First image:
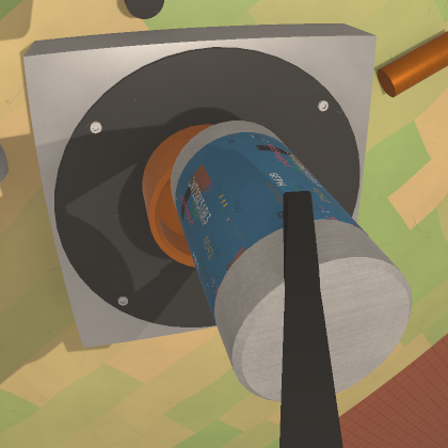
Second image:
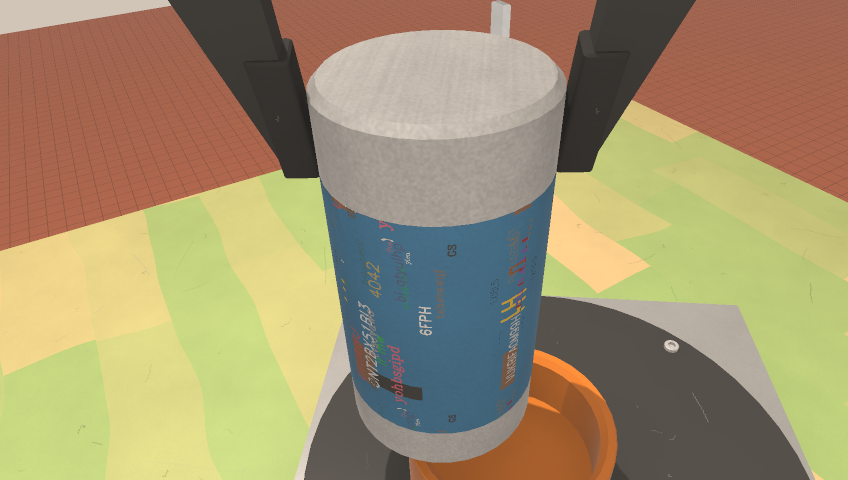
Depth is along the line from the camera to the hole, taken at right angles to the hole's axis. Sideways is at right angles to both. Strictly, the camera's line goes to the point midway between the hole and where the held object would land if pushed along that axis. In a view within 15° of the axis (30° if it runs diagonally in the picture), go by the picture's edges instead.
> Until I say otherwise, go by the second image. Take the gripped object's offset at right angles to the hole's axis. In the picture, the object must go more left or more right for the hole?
More right
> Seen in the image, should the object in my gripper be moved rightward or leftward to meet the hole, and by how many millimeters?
Rightward, 22.1 mm
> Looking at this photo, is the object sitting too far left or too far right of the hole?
It's sitting too far left.
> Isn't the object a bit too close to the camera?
No
